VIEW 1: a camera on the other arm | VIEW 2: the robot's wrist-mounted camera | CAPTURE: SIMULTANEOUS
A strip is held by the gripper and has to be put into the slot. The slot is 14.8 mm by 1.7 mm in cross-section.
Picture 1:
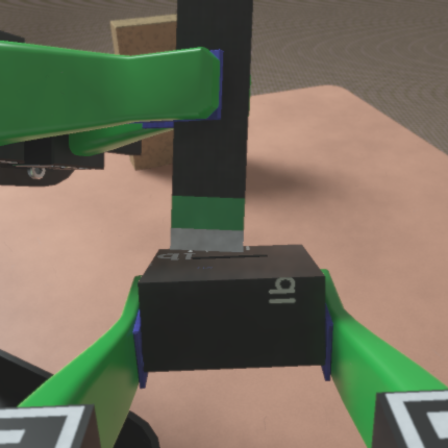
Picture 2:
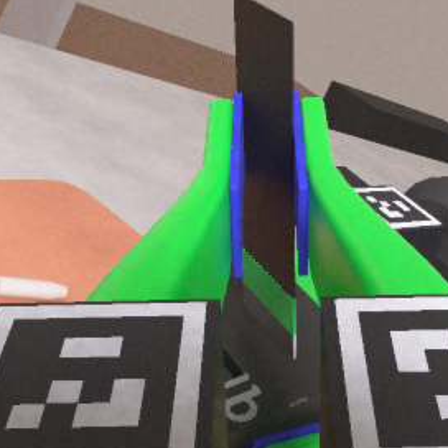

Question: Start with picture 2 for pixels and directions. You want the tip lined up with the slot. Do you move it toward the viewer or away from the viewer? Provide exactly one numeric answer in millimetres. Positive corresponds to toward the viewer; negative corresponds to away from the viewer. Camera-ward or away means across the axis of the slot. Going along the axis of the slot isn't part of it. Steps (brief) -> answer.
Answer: Picture 2: tip at (268, 329), slot at (213, 340)
Picture 1: tip at (206, 250), slot at (229, 256)
Let g be the gap along the axis, d the offset away from picture 2's camera, and s the offset to the right in picture 2
s ≈ 7.7 mm
In picture 2 it looks 2.2 mm out along the axis: 0.75 g + 0.66 d - 0.03 s = 2.2
In picture 1 it looks 1.3 mm out along the axis: 0.98 g - 0.12 d - 0.16 s = 1.3
Solving: g = 2.7 mm, d = 0.7 mm
Final answer: 0.7

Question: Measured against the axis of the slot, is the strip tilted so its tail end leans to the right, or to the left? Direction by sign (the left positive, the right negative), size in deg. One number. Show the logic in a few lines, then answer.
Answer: Tip at (268, 329)
30 mm back along its center line: (264, 143)
If it were straight, that would be at (293, 145)
The difference has a component of 28.6 px to the left
At about 7.8 px/mm, that's 28.6 / 7.8 = 3.7 mm
Its tail end leans asin(3.7 / 30) = 7° that way, so its tip points to the right
Final answer: 7

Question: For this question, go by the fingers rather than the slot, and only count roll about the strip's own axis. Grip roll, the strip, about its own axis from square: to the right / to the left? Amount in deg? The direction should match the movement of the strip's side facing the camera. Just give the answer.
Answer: 30° right

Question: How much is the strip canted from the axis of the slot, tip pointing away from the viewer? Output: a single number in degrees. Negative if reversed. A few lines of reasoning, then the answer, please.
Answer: Tip at (268, 329)
30 mm back along its center line: (264, 143)
If it were straight, that would be at (293, 145)
The difference has a component of 0.2 px away from the viewer
At about 3.78 px/mm, that's 0.2 / 3.78 = 0.1 mm
Its tail end leans asin(0.1 / 30) = 0° that way
Final answer: 0
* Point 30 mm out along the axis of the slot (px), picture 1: (223, 102)
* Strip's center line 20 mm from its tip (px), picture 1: (210, 142)
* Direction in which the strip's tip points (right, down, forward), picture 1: [-0.04, 0.99, 0.09]
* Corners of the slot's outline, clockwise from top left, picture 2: (183, 311), (193, 307), (245, 372), (234, 376)
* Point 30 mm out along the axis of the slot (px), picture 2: (231, 158)
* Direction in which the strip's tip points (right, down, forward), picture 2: [0.02, 0.92, 0.40]
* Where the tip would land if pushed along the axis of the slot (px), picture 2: (266, 344)
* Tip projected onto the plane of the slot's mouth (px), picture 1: (207, 264)
